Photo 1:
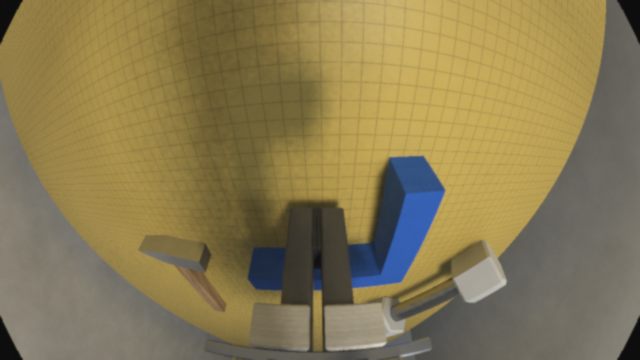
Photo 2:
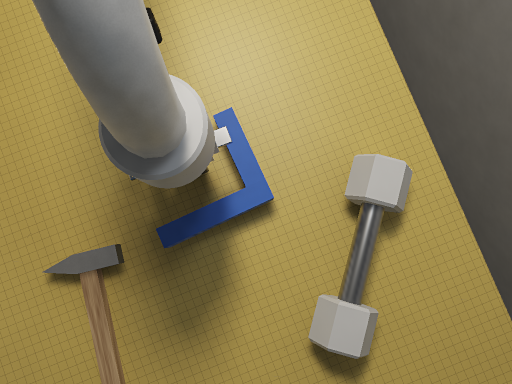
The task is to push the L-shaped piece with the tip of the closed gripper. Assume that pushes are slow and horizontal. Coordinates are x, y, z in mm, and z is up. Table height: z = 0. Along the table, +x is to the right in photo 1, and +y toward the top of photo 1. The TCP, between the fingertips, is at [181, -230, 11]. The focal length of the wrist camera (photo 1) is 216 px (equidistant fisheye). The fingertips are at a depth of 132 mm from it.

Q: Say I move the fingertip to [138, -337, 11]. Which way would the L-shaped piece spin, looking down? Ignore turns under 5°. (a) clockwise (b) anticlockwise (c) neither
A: b
